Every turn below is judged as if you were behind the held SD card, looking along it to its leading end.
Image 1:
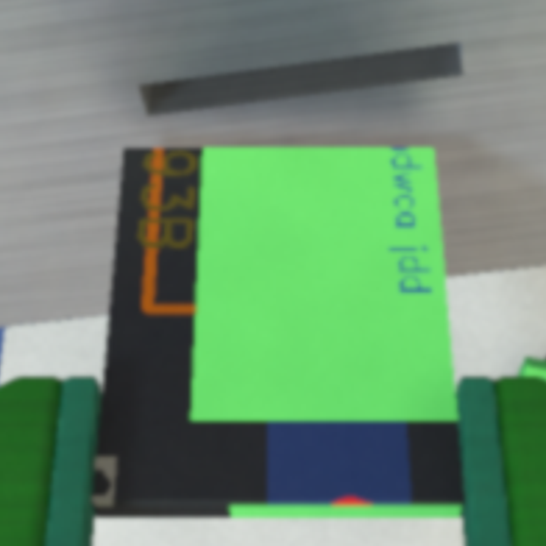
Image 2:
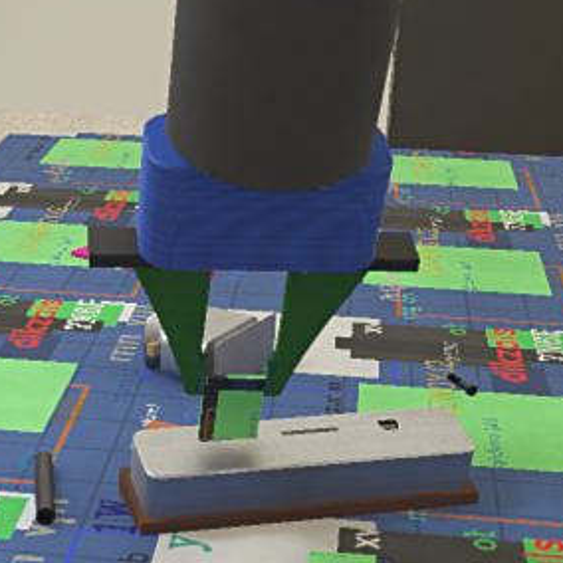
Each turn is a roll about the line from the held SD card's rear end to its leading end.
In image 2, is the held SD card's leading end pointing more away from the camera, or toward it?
away
